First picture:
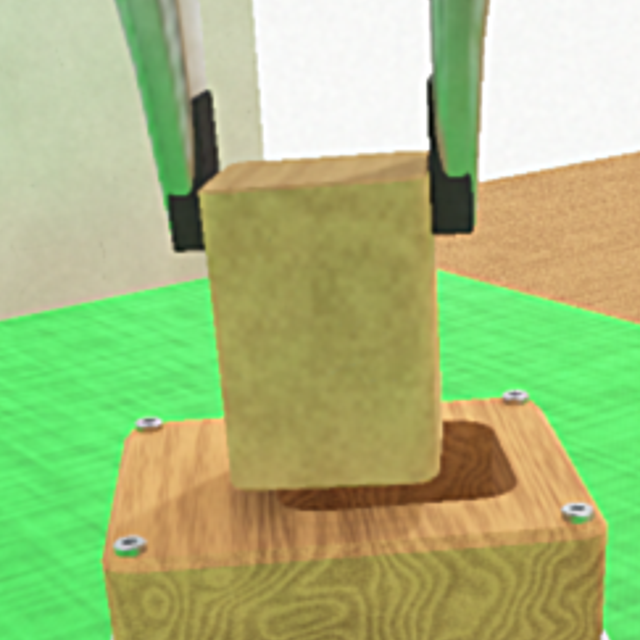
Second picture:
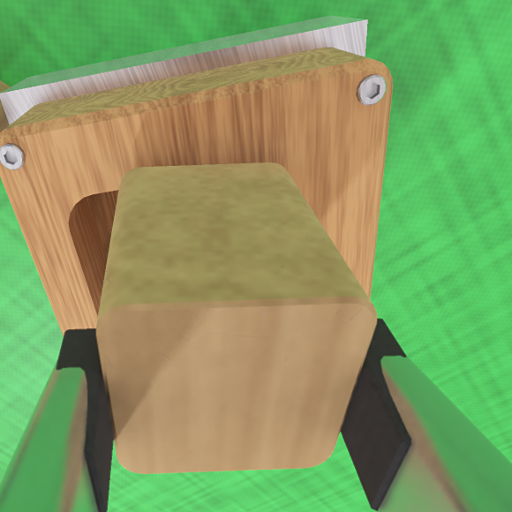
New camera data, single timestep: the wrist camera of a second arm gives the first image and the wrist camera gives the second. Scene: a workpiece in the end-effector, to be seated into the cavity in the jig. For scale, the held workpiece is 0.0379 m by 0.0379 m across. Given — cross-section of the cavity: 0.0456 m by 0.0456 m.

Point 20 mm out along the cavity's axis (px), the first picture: (386, 361)
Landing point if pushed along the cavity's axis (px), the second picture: (201, 232)
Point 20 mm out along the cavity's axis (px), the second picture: (168, 310)
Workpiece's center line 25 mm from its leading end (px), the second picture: (213, 301)
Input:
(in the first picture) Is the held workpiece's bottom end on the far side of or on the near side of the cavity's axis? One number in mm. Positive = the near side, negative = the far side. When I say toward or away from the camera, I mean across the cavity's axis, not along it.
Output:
9
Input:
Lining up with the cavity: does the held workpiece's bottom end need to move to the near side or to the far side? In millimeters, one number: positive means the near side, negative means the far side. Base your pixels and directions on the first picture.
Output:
-9
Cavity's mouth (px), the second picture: (168, 267)
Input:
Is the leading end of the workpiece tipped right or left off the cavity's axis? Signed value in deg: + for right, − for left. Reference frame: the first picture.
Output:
1
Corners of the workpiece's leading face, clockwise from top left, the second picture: (120, 169), (288, 163), (269, 299), (133, 304)
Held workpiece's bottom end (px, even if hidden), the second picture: (202, 241)
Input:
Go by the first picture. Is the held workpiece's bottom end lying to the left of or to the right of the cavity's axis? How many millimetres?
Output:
9 mm left
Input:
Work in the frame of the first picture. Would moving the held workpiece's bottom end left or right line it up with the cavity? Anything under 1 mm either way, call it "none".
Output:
Right
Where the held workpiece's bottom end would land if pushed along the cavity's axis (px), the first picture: (342, 481)
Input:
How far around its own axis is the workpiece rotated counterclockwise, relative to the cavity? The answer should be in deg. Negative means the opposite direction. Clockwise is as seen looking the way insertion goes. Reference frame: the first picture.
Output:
-8
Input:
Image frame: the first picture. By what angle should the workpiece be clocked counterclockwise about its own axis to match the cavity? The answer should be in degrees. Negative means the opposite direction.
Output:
8
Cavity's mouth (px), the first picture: (390, 462)
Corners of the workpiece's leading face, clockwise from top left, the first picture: (258, 433), (440, 424), (434, 483), (231, 492)
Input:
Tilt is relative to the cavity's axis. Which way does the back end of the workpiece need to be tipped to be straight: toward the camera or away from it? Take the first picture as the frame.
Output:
The back end needs to be tipped toward the camera.
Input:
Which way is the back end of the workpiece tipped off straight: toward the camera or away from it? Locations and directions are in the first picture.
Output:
The back end is tipped away from the camera.
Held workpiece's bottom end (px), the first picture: (341, 456)
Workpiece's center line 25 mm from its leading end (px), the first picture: (331, 322)
